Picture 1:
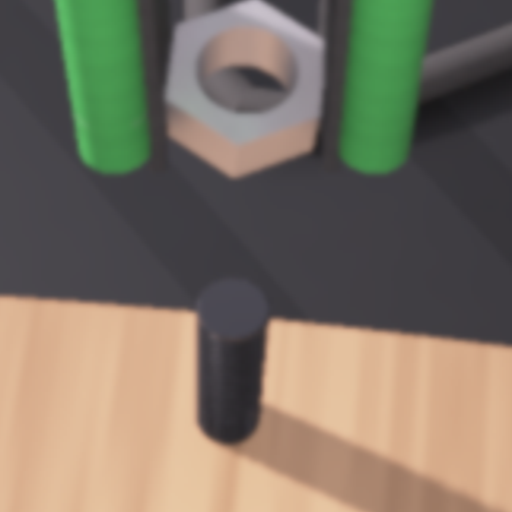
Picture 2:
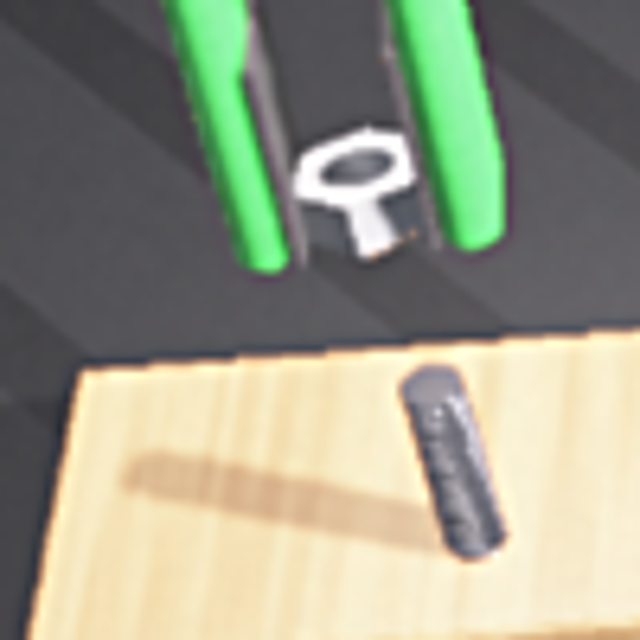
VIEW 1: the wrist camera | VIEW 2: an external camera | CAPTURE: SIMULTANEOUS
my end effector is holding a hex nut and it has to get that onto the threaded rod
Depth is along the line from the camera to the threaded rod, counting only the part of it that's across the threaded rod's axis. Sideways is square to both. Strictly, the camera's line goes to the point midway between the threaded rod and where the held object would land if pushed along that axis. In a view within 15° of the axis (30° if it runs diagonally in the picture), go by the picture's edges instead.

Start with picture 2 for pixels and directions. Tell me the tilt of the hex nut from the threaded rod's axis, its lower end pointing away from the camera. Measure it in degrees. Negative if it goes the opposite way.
-11
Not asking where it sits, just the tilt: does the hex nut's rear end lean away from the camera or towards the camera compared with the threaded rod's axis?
Away
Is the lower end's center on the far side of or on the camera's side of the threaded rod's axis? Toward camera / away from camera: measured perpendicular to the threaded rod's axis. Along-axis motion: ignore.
Camera's side
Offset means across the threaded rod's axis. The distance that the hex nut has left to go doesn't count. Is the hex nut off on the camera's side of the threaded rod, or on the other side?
the camera's side
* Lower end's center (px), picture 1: [242, 106]
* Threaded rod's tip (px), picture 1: [233, 307]
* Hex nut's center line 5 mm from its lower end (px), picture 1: [245, 79]
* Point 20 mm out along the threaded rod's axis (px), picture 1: [238, 200]
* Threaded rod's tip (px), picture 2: [430, 383]
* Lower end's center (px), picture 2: [372, 220]
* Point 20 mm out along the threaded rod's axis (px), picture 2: [391, 257]
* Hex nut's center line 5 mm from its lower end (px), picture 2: [361, 181]
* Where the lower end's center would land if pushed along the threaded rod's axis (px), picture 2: [429, 407]
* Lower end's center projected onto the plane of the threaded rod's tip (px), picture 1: [234, 276]
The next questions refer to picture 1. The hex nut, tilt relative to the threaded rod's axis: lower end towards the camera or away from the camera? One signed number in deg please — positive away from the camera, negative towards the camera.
+11
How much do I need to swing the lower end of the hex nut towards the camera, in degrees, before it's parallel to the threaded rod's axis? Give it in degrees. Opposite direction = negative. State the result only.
+11
